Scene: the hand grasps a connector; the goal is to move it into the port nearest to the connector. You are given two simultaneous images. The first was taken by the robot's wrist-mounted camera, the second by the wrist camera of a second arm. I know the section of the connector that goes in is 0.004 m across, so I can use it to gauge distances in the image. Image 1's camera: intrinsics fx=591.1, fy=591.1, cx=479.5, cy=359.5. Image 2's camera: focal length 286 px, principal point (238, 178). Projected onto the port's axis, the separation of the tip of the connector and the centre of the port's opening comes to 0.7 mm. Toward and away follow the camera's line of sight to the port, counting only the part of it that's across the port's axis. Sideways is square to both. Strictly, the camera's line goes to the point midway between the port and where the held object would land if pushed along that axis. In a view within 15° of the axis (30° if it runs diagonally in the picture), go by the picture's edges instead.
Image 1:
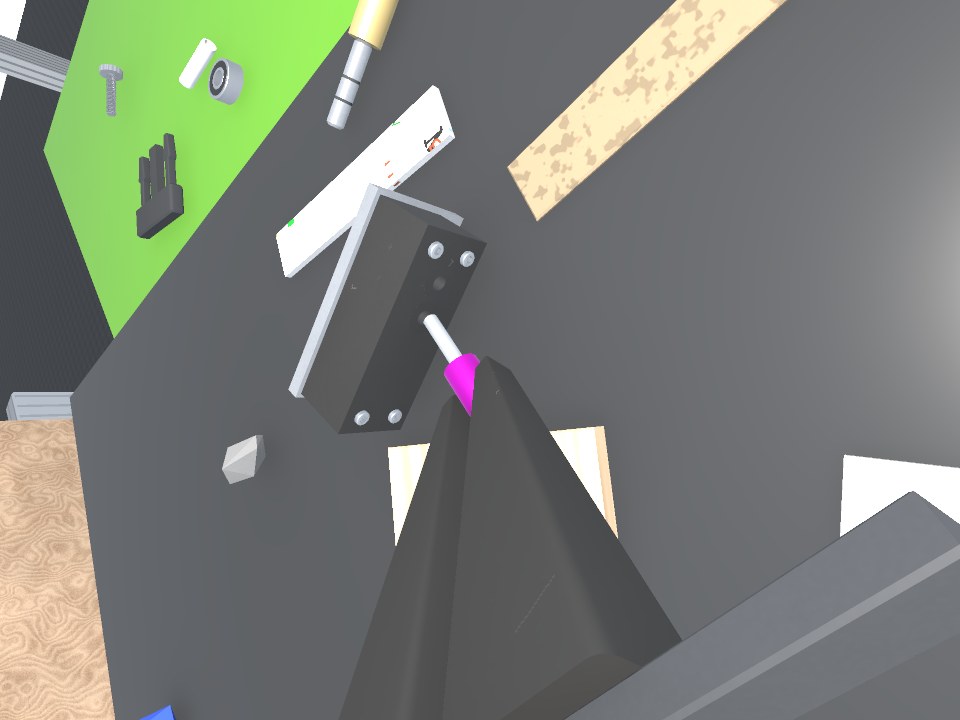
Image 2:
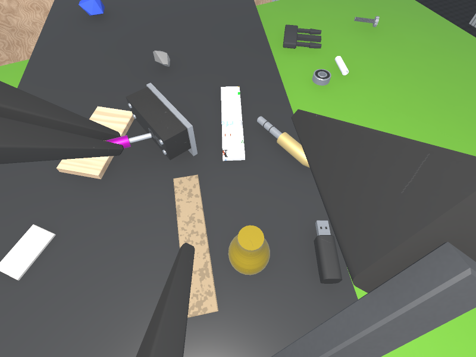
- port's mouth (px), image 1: (423, 317)
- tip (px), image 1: (429, 318)
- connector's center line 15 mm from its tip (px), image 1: (455, 358)
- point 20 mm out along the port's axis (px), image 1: (472, 355)
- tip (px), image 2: (151, 135)
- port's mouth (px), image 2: (151, 133)
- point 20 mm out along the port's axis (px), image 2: (129, 145)
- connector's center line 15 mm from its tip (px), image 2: (132, 139)
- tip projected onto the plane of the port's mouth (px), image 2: (152, 134)
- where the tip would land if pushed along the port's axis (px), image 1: (427, 317)
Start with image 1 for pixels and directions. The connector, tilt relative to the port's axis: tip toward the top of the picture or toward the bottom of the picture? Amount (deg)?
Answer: 16° up
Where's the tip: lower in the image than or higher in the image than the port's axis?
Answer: higher
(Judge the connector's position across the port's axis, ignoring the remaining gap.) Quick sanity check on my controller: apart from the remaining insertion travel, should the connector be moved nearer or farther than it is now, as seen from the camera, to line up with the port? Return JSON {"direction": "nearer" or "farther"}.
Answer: {"direction": "nearer"}
